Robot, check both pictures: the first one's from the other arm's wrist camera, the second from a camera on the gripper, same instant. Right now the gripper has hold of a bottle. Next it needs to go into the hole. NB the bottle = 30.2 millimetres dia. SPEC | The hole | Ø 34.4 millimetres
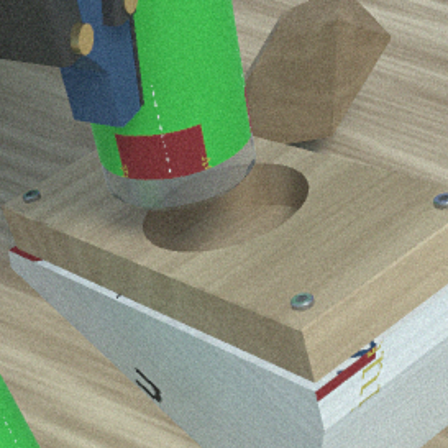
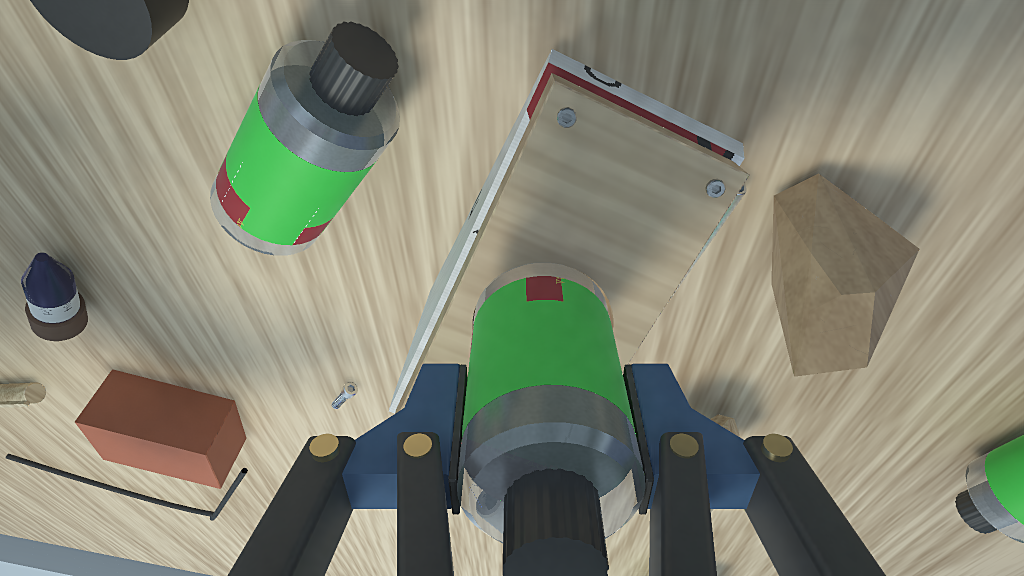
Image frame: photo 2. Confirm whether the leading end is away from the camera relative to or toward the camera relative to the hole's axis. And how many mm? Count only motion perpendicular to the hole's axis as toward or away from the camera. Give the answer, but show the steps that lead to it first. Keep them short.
Photo 2: leading end at (540, 315), hole at (542, 327)
Photo 1: leading end at (182, 176), hole at (224, 205)
Let g be the gap along the axis, d the offset away from photo 2's camera, and s the offset to the right in photo 2
s ≈ -0.3 mm
In photo 2 it looks -2.7 mm out along the axis: 0.5 g + 0.86 d = -2.7
In photo 1 it looks 7.7 mm out along the axis: 0.9 g - 0.2 d + 0.39 s = 7.7
Solving: g = 7.1 mm, d = -7.3 mm
Final answer: Toward, 7.3 mm
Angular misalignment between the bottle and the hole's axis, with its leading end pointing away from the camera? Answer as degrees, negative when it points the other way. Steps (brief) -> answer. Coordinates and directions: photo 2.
If it were straight, the bottle would be seen about 29° from end-on
It's seen about 35° from end-on
Its tail end leans 35 - 29 = 6° away from the camera, so its leading end points toward the camera
Final answer: -6
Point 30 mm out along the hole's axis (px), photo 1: (184, 61)
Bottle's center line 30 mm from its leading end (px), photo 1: (151, 28)
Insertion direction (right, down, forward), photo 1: [0.25, 0.74, 0.62]
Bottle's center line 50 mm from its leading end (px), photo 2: (551, 492)
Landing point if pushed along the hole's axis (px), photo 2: (539, 300)
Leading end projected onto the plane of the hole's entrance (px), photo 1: (191, 208)
